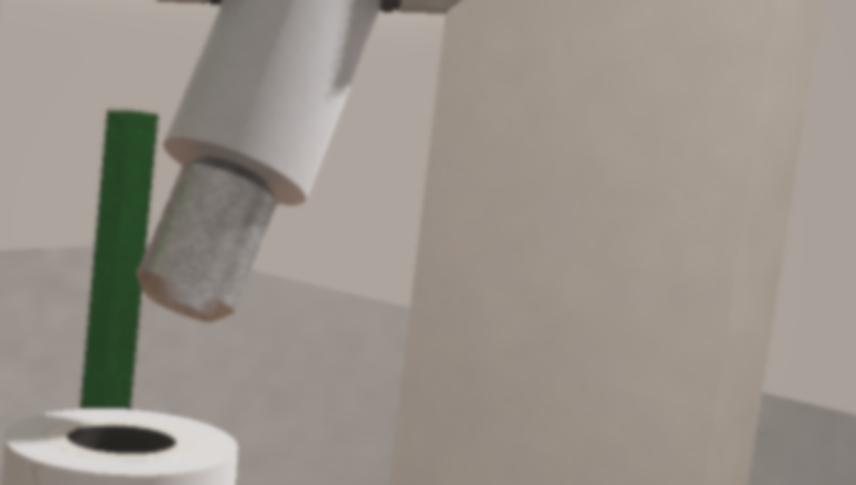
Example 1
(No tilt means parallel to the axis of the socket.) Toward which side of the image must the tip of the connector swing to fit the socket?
Right
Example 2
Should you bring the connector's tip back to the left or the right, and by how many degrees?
The right, 18°
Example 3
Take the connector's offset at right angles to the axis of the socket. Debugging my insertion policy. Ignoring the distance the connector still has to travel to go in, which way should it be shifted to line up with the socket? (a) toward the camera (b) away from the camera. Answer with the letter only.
a
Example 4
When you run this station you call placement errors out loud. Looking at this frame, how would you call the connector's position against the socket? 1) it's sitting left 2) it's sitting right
2
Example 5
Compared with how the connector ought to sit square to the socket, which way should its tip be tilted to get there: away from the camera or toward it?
Away from the camera
